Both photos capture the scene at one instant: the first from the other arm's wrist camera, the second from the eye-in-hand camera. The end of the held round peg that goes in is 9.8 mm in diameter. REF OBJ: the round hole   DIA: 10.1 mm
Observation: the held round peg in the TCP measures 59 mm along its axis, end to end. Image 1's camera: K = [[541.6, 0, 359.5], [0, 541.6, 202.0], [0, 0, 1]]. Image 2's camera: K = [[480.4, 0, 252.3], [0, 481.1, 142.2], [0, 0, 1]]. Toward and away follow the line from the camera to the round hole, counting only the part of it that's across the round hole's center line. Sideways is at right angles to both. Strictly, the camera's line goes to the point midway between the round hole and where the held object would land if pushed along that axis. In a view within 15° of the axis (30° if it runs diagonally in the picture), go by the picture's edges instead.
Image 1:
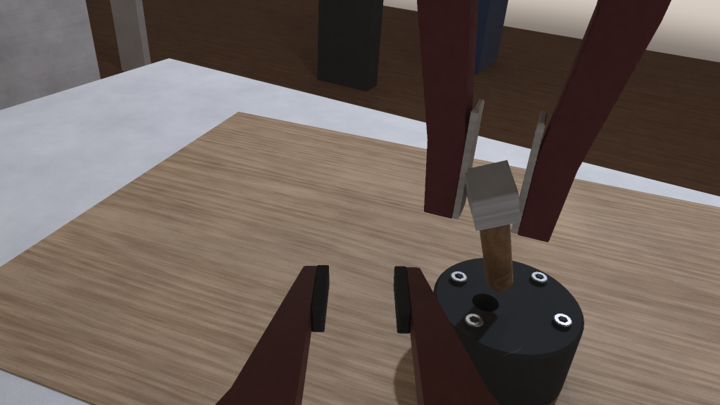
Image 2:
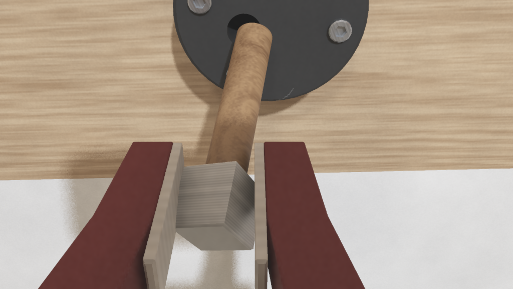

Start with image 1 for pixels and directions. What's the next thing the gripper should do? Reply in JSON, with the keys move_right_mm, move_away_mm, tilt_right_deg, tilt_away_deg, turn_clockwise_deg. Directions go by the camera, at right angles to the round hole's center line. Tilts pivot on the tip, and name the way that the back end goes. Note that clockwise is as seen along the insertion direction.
{"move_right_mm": -3.1, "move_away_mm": -2.1, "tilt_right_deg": 9, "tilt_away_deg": 26, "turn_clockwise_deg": 0}

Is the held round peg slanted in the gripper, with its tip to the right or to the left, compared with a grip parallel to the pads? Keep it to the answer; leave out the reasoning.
right
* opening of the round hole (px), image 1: [485, 302]
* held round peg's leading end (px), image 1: [499, 279]
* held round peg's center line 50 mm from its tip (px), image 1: [491, 198]
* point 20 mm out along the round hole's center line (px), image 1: [495, 260]
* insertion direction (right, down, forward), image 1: [-0.06, 0.85, 0.52]
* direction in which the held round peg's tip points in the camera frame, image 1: [0.25, 0.60, 0.76]
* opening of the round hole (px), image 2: [244, 30]
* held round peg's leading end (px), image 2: [254, 36]
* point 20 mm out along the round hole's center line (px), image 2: [242, 56]
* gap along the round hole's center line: 10.6 mm
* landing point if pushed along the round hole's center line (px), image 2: [254, 23]
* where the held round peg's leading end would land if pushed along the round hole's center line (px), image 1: [494, 301]

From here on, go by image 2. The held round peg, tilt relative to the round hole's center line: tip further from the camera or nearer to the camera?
nearer

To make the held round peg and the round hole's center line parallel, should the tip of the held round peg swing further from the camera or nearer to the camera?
further
